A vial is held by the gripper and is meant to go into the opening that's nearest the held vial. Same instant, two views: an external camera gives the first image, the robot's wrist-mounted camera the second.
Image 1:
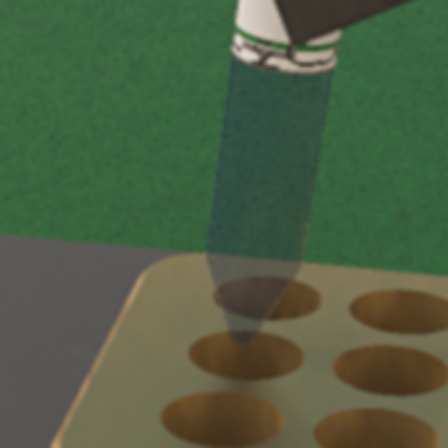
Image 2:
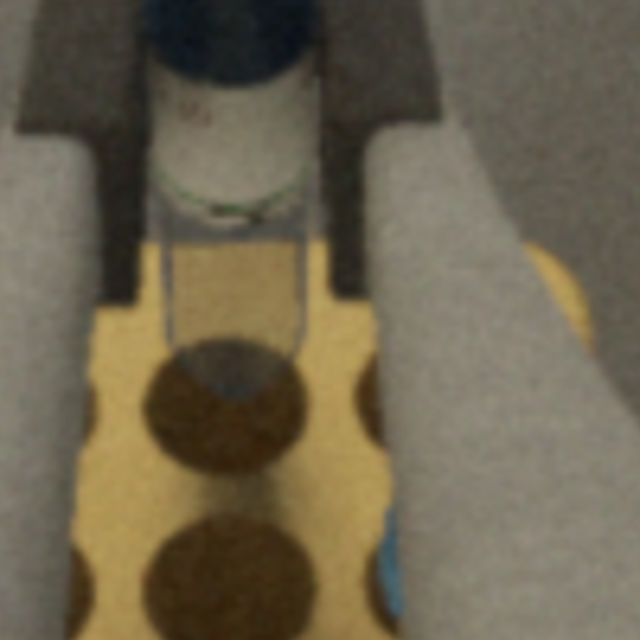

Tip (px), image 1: (241, 338)
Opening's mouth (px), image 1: (246, 354)
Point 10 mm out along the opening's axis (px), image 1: (250, 278)
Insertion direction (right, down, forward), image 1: [-0.02, 0.82, 0.58]
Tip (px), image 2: (236, 385)
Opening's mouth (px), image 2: (226, 405)
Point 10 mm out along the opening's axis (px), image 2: (222, 339)
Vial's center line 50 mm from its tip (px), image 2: (231, 36)
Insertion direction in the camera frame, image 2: [0.03, 0.72, 0.69]
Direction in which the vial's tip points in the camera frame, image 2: [0.00, 0.66, 0.75]
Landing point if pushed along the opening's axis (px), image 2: (236, 396)
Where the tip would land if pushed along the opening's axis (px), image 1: (240, 350)

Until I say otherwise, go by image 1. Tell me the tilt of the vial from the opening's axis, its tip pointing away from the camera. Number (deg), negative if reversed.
0

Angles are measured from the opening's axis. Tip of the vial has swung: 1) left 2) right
1

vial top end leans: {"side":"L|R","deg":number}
{"side":"R","deg":5}

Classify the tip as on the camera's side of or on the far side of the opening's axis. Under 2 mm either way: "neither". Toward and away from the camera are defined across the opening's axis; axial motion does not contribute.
neither

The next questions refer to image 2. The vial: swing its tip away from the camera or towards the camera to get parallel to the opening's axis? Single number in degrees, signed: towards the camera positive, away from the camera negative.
5

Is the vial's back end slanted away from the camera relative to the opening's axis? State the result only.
No
